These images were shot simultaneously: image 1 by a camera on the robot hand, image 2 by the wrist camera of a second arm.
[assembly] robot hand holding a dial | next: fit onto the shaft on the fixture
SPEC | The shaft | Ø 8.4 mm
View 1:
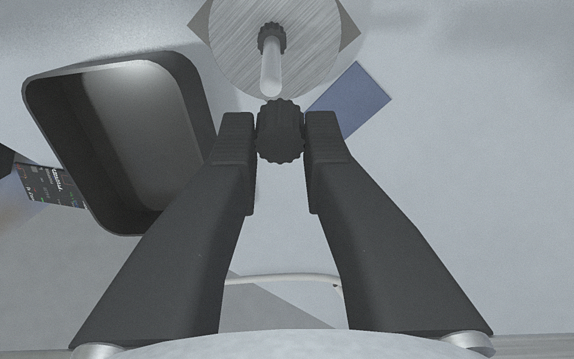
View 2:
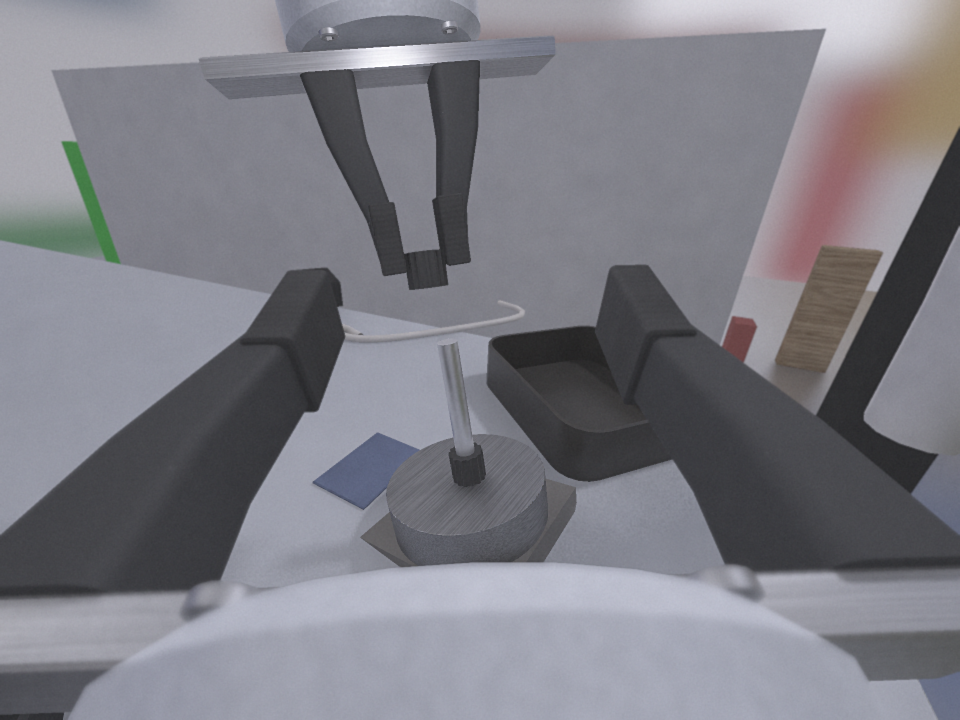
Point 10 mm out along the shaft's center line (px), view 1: [270, 98]
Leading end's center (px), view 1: [280, 118]
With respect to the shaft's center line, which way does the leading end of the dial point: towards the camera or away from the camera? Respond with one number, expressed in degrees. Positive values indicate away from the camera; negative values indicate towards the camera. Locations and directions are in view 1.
-7
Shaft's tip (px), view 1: [270, 86]
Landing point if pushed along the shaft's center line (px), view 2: [438, 342]
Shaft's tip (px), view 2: [447, 341]
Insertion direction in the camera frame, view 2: [0.13, 0.93, 0.34]
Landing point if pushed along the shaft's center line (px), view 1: [279, 89]
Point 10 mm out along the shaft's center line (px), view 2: [443, 317]
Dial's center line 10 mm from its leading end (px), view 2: [424, 260]
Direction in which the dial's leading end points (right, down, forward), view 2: [0.12, 0.97, 0.22]
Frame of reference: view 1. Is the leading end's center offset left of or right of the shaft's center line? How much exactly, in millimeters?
Right, 3.4 mm
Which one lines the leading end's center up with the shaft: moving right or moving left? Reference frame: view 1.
Left
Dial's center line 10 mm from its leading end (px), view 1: [279, 138]
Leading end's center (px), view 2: [428, 287]
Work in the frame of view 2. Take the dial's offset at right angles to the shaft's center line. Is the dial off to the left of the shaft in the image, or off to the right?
It's off to the left.
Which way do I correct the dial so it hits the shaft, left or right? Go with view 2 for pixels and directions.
right
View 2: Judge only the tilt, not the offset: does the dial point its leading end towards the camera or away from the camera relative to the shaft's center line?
Towards
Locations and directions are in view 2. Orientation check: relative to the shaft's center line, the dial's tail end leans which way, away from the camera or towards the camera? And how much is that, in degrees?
Away, 7 degrees
